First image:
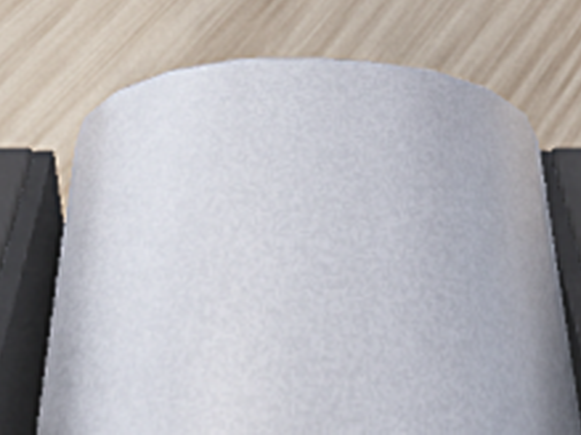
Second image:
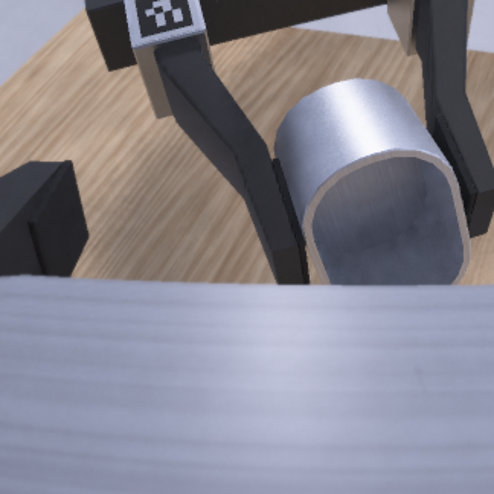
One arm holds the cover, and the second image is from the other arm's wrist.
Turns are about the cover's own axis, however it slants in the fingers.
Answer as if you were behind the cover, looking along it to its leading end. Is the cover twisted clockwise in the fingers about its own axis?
yes

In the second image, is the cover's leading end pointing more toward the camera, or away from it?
toward

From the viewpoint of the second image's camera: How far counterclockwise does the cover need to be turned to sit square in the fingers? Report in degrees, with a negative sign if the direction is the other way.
-7.2
